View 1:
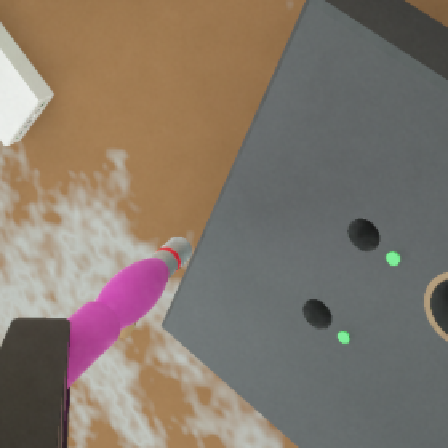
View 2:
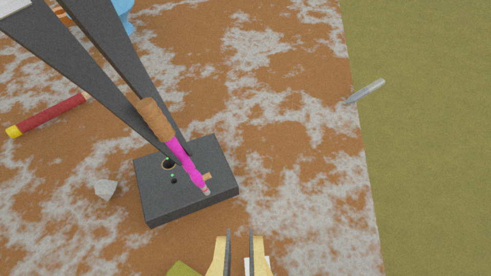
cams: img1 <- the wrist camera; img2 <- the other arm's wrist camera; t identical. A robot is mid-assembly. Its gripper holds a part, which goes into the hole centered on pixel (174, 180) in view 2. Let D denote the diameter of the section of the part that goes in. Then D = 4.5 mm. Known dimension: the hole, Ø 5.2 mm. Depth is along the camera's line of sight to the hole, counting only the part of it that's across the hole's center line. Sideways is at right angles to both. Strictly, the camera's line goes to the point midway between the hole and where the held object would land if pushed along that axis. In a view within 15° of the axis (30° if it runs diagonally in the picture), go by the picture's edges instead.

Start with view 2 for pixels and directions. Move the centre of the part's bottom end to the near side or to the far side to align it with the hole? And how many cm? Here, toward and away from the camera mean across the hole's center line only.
far side, 2.44 cm
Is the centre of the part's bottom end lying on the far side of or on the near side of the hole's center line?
near side
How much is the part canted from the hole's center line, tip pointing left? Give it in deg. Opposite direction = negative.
-11.4
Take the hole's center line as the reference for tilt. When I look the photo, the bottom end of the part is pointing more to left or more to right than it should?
right
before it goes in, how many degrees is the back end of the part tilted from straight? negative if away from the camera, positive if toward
-12.2°
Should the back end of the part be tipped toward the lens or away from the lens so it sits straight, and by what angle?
Toward the lens, 12.2°
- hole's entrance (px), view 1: [363, 235]
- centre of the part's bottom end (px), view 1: [180, 248]
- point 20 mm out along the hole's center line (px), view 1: [291, 291]
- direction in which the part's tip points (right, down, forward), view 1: [0.42, -0.28, 0.86]
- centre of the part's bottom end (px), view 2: [207, 193]
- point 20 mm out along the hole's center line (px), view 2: [167, 166]
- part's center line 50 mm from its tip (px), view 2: [176, 148]
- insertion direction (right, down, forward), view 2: [0.03, 0.63, 0.78]
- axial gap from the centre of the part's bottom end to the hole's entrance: 0.54 cm
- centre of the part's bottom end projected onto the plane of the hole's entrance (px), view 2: [208, 196]
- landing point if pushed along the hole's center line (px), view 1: [199, 236]
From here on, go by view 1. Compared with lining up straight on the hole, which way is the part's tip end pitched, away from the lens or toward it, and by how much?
Away from the lens, 15.4°
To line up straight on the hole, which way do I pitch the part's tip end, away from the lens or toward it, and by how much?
Toward the lens, 15.4°
